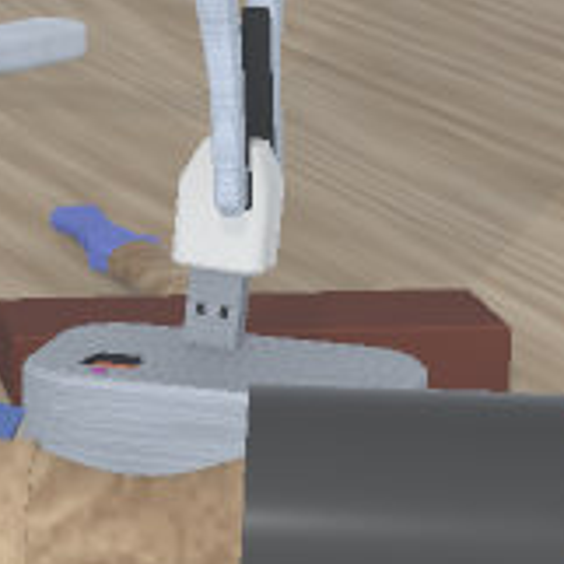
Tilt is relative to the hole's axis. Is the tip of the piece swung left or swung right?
It's swung left.
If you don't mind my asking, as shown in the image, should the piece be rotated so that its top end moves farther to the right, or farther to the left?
Its top end should move 4° farther to the left.
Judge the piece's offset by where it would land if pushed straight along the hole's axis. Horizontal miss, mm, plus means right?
14.8 mm
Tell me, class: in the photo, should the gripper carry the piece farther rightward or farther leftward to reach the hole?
It should carry it farther leftward.
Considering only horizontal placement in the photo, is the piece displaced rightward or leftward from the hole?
It's displaced rightward.
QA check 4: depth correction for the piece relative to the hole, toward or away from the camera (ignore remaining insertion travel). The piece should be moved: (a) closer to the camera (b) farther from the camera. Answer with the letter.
a
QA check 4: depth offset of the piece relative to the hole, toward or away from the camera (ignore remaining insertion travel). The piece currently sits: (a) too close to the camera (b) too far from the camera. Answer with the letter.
b
